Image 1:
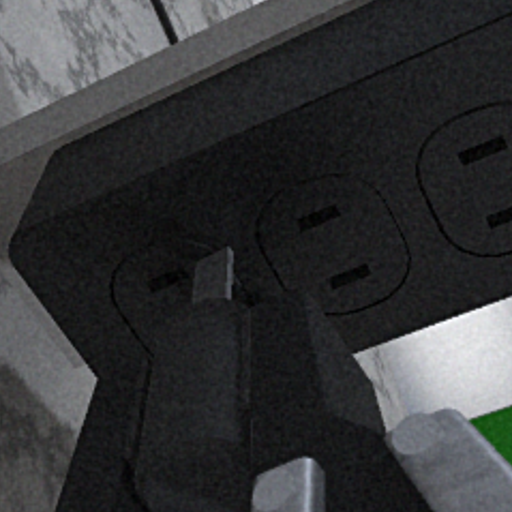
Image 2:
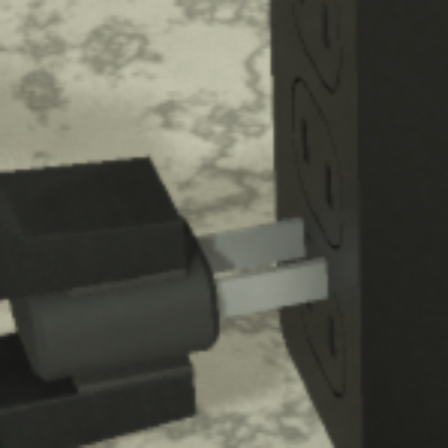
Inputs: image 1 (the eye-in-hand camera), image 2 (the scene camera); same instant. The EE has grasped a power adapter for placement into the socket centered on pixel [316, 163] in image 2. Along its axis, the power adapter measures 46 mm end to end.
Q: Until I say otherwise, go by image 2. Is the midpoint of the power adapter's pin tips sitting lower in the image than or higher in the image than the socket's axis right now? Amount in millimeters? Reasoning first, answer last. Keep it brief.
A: Tip at [316, 256], socket at [316, 163]
Gap along the axis ≈ 0.2 mm
Pushed straight in, it lands at [317, 256]
Its miss has a component of 91.7 px down in the image
Scale that way ≈ 6.64 px/mm
Offset = 91.7 / 6.64 = 13.8 mm
Answer: lower, 13.8 mm
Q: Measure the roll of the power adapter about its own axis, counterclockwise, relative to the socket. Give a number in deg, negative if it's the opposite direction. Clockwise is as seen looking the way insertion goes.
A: 4
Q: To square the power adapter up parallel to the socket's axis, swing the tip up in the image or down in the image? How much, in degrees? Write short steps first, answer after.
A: Tip at [316, 256]
30 mm back along its center line: [126, 292]
If it were straight, that would be at [126, 292]
The difference has a component of 0.0 px up in the image
At about 6.65 px/mm, that's 0.0 / 6.65 = 0.0 mm
Its rear end leans asin(0.0 / 30) = 0° that way
Answer: 0°
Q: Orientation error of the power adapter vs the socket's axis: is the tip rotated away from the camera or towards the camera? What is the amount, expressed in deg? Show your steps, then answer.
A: If it were straight, the power adapter would be seen about 77° from end-on
It's seen about 77° from end-on
Its rear end leans 77 - 77 = 0°
Answer: 0°
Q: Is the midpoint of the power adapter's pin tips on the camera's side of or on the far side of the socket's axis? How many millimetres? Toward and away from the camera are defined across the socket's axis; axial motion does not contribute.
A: far side, 11.0 mm
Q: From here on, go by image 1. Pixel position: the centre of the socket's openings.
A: [333, 248]
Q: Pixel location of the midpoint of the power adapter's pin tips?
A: [234, 283]
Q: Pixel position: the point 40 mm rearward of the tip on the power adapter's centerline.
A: [226, 477]
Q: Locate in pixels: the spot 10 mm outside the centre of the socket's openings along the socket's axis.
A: [338, 285]
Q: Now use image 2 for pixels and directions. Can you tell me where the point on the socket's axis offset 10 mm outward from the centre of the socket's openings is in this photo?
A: [252, 175]
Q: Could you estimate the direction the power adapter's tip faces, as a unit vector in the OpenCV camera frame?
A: [0.96, -0.18, 0.22]
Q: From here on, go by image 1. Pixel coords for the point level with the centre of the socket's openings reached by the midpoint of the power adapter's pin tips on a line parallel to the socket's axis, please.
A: [235, 282]
